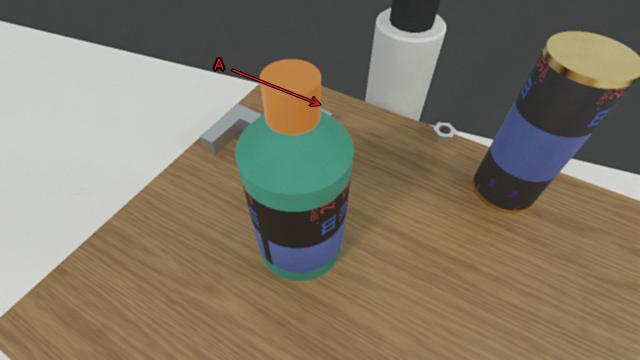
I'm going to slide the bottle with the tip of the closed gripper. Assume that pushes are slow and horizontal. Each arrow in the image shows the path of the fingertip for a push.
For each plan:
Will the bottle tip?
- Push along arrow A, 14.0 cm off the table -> Yes
